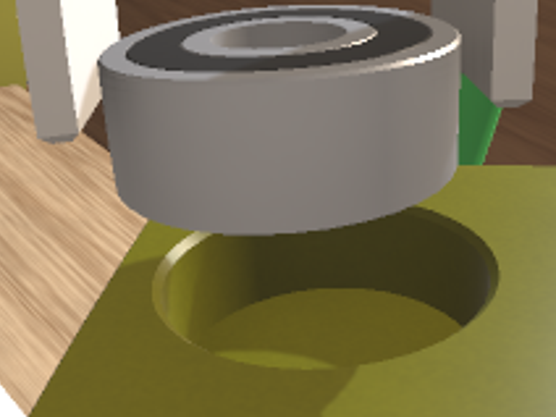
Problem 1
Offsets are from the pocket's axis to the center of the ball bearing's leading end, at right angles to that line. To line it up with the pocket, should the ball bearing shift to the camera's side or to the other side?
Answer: the camera's side
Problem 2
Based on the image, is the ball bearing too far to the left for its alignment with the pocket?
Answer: Yes
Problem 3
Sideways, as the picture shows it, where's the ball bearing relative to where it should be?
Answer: Too far left
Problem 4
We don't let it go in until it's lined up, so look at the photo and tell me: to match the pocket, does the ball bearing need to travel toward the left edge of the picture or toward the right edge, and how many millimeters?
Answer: Toward the right edge, 3 mm
